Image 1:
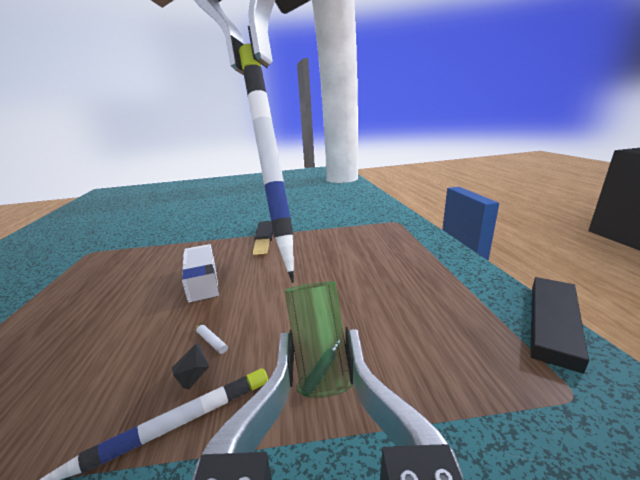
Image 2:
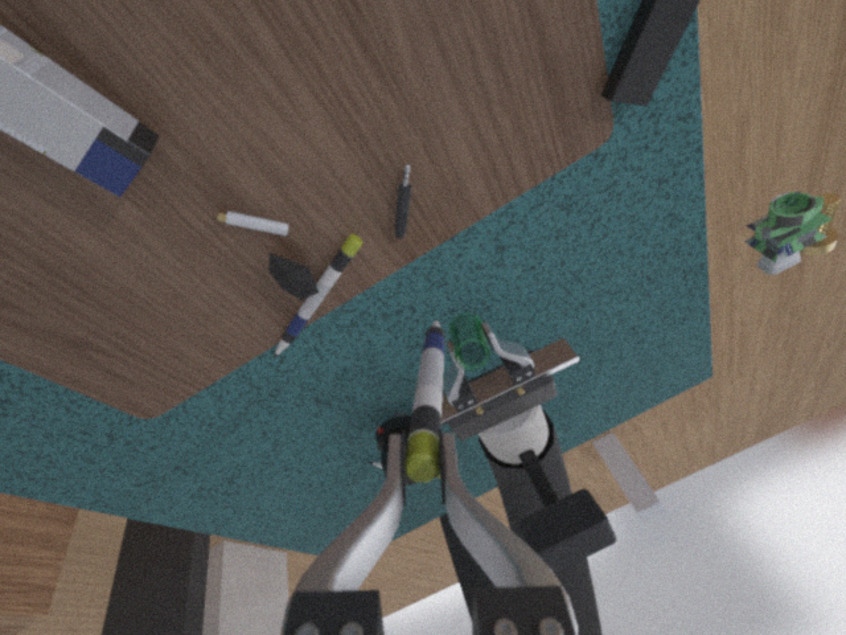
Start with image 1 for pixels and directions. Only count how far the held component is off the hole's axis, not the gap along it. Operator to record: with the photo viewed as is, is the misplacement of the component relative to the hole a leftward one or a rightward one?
Leftward

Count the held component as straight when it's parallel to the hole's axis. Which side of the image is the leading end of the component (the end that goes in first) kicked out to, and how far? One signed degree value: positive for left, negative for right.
-2.0°

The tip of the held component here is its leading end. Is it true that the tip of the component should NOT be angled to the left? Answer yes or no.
no

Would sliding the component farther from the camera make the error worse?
Yes

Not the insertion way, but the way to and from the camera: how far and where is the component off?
30.3 mm too far from the camera

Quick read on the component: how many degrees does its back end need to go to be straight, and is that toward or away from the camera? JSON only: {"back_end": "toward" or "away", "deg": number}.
{"back_end": "toward", "deg": 3.3}

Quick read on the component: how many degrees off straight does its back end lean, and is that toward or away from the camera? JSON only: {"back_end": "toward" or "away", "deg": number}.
{"back_end": "away", "deg": 3.3}
